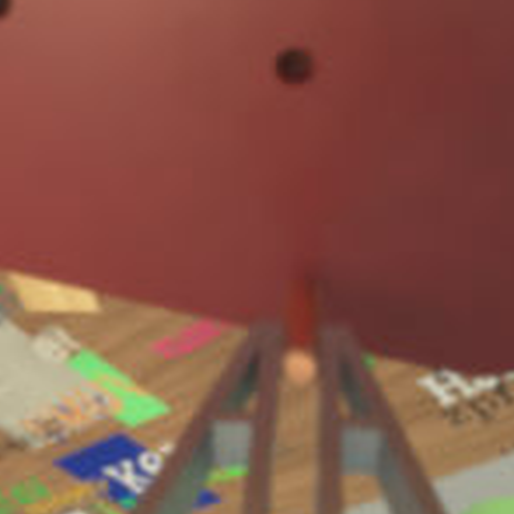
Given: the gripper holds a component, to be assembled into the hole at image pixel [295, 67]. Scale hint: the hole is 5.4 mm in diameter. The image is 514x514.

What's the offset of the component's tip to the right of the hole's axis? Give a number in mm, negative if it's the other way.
3.5
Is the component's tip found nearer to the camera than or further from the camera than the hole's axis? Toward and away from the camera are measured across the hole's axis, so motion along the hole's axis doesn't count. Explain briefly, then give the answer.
Leading end at [303, 291], hole at [295, 67]
Gap along the axis ≈ 1.7 mm
Pushed straight in, it lands at [303, 285]
Its miss has a component of 217.4 px further from the camera
Scale that way ≈ 6.05 px/mm
Offset = 217.4 / 6.05 = 35.9 mm
Answer: further
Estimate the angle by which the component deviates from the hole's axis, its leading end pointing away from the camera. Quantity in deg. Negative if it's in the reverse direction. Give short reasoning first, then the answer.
If it were straight, the component would be seen about 30° from end-on
It's seen about 18° from end-on
Its tail end leans 30 - 18 = 12° nearer to the camera, so its leading end points further from the camera
Answer: 12
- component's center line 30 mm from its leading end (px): [299, 361]
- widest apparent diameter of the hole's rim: 37 px
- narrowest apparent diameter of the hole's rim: 35 px
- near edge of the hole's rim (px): [296, 49]
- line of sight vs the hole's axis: 16°
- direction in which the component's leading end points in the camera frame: [0.03, -0.27, 0.96]
